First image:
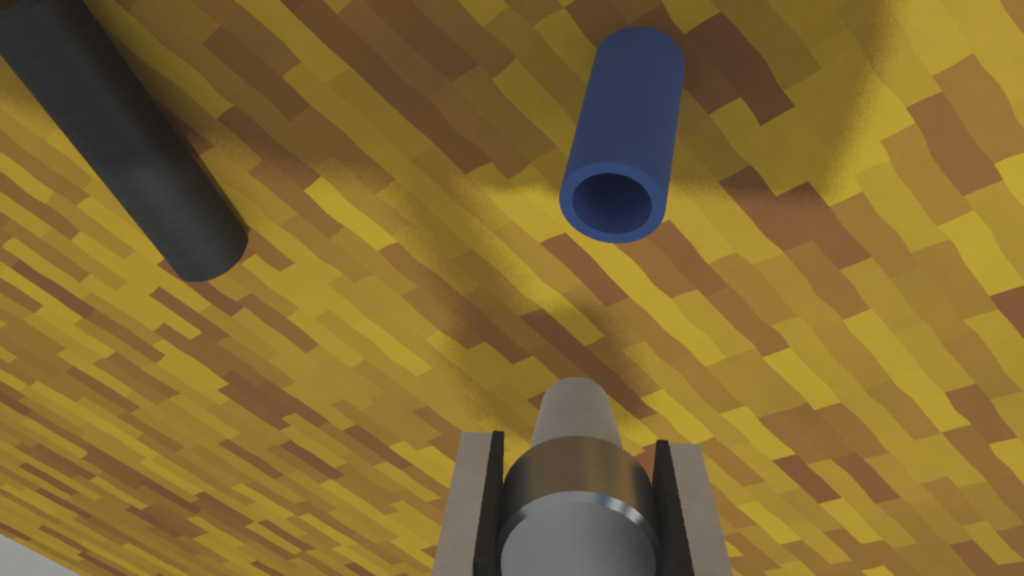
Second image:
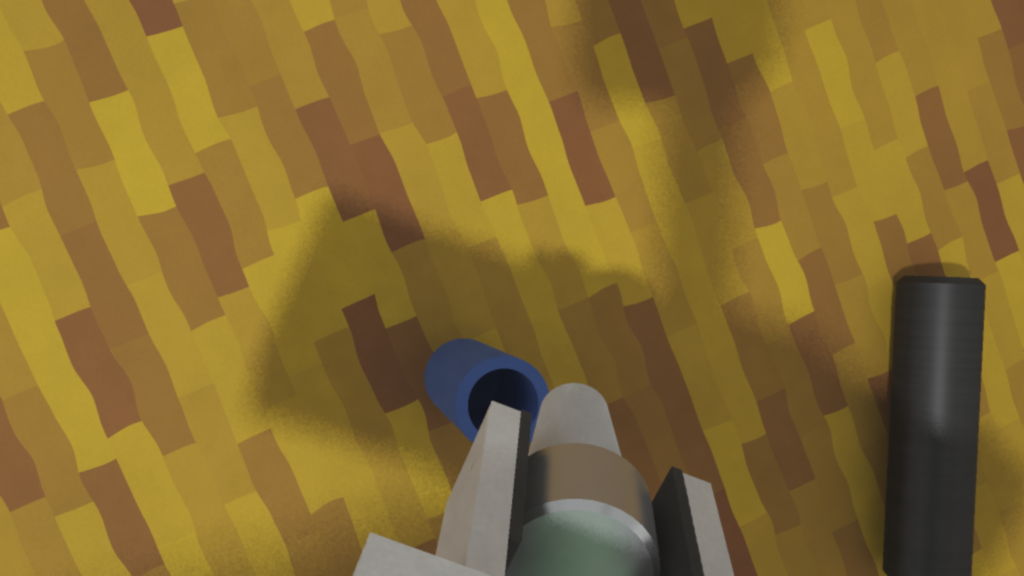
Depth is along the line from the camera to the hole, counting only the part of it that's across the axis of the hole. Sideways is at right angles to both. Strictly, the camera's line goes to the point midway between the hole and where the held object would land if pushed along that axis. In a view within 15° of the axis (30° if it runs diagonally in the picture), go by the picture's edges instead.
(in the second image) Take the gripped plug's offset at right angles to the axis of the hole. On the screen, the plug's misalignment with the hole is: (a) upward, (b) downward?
(a) upward

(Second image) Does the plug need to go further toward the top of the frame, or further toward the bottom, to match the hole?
Further toward the bottom

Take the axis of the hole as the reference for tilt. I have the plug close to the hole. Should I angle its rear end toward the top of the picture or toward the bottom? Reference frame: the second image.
Top

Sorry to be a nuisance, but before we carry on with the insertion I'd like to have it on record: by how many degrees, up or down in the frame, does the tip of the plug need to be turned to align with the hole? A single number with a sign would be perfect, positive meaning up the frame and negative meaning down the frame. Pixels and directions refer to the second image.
-26°

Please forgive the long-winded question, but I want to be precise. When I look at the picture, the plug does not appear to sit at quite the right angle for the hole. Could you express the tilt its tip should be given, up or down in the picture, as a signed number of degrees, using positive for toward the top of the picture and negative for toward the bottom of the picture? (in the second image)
-26°

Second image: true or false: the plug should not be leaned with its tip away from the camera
true

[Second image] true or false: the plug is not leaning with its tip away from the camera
false
